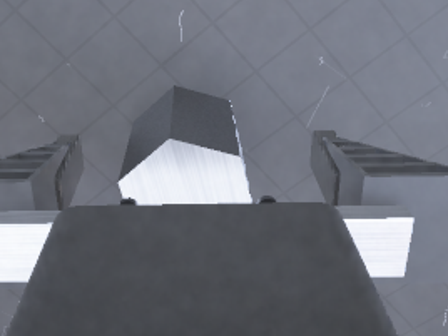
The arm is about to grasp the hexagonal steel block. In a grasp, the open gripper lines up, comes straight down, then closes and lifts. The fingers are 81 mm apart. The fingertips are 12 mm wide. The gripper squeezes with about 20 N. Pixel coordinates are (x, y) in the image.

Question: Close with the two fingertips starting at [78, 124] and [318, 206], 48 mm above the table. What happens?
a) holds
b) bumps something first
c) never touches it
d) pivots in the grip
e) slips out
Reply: c
